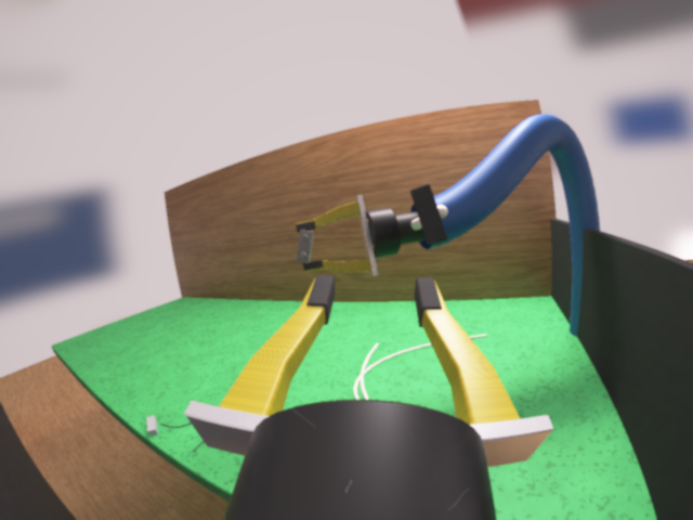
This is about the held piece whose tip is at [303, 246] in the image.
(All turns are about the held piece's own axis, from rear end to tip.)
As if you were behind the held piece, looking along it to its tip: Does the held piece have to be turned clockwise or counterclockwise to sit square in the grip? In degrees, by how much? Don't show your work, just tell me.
18.8° clockwise
